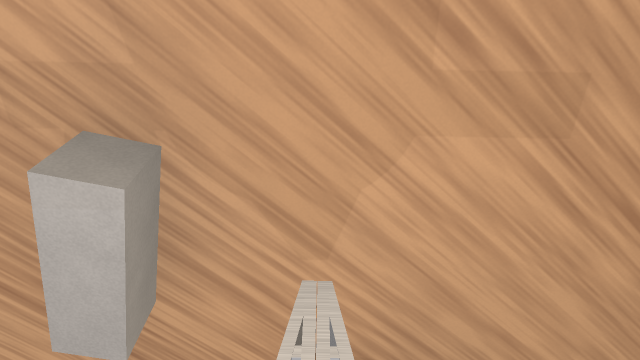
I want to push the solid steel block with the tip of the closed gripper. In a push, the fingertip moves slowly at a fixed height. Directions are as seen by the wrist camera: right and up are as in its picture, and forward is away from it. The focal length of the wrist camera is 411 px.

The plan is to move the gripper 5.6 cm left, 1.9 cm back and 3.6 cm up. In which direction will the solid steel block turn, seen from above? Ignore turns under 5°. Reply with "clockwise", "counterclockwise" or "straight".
counterclockwise

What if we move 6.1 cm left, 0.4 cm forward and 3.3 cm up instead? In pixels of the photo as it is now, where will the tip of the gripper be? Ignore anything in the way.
(103, 182)

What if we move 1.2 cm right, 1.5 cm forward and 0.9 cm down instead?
(354, 318)
